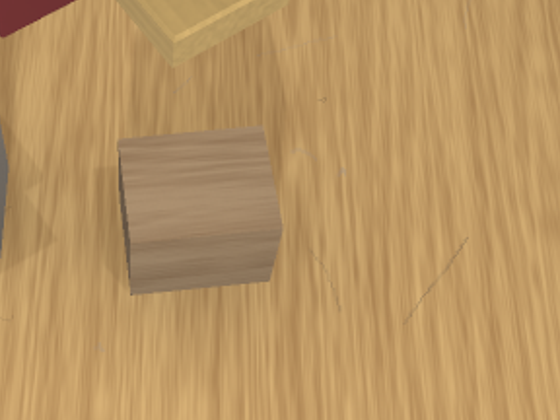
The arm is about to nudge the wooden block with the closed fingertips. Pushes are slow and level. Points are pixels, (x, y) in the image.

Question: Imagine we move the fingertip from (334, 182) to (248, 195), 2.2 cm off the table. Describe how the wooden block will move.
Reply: It slides along with almost no turn.
